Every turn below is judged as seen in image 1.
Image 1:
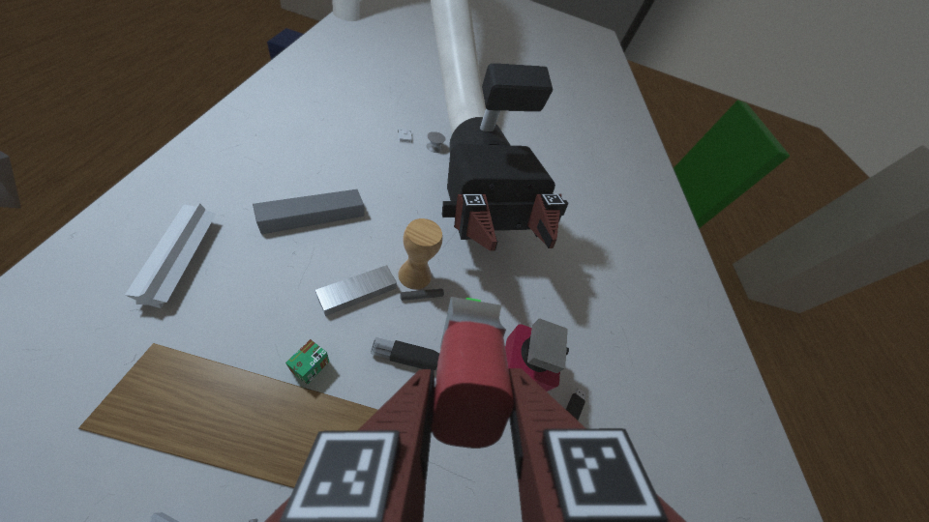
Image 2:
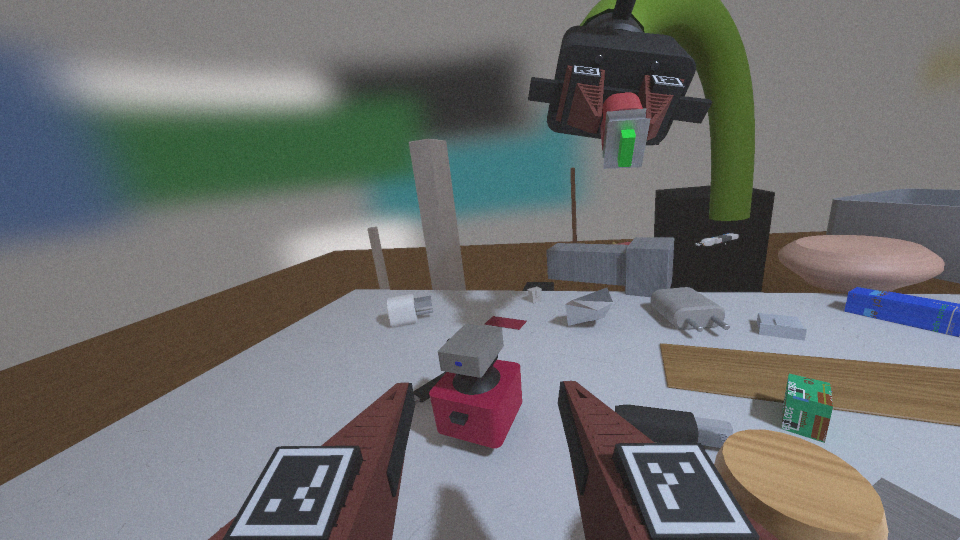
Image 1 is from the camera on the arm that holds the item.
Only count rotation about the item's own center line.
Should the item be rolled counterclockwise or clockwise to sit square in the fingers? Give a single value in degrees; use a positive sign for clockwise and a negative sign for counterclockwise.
-12.4
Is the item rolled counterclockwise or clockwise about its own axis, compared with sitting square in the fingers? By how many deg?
12.4° clockwise
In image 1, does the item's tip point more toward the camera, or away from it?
Away
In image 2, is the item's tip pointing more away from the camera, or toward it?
Toward
